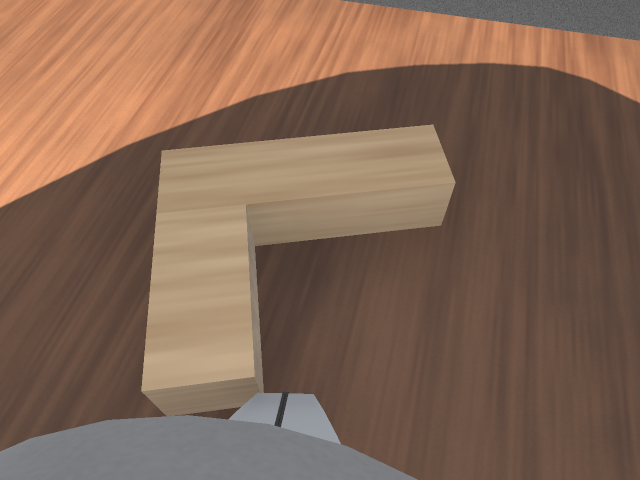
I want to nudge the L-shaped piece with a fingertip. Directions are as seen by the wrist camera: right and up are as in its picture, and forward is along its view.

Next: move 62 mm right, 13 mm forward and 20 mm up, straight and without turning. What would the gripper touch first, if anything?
Nothing

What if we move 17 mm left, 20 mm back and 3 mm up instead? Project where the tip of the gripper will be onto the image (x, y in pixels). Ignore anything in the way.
[212, 415]
